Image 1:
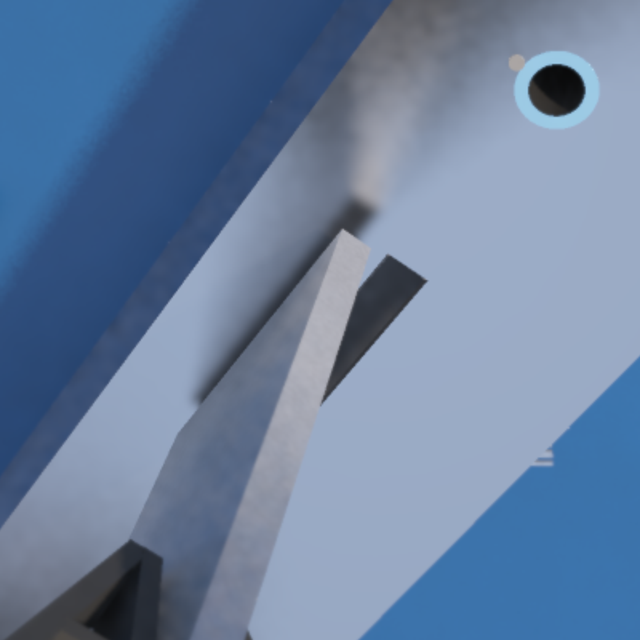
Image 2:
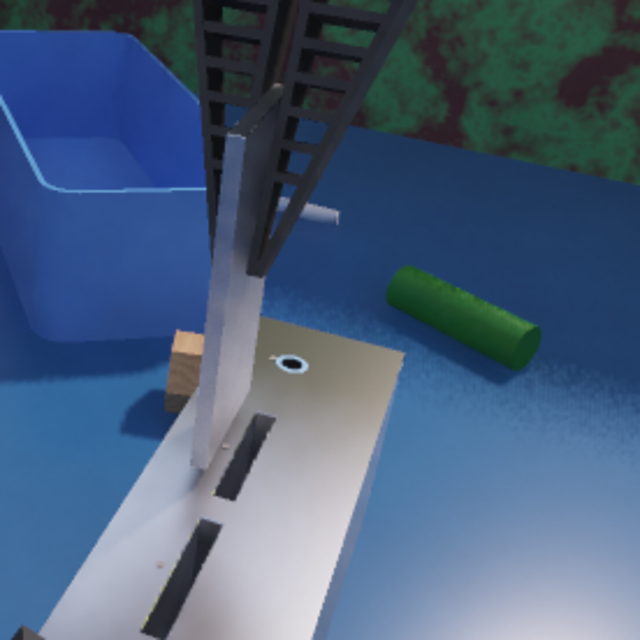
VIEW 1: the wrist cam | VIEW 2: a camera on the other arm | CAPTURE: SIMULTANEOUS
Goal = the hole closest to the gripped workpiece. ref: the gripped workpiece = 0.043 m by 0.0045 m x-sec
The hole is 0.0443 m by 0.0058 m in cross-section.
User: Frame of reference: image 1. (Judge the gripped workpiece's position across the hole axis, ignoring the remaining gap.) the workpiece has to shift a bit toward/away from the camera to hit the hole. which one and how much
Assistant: away, 5.7 mm

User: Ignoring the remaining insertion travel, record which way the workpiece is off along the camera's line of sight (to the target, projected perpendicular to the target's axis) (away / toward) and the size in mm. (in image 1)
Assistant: Toward, 5.7 mm

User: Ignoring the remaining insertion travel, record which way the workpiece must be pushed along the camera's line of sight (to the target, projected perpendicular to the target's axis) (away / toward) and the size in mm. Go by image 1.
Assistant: Away, 5.7 mm

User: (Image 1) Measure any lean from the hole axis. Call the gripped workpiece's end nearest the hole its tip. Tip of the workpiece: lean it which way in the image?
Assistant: Left

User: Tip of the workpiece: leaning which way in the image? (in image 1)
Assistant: Right

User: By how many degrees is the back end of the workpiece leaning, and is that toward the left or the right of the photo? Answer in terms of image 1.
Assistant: 1.6°, toward the left.

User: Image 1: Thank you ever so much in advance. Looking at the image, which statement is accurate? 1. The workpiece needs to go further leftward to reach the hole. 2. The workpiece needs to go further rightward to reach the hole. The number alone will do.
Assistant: 2

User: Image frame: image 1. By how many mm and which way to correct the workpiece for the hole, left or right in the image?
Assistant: 7.4 mm right

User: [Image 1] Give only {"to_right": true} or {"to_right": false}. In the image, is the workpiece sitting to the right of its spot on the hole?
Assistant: {"to_right": false}
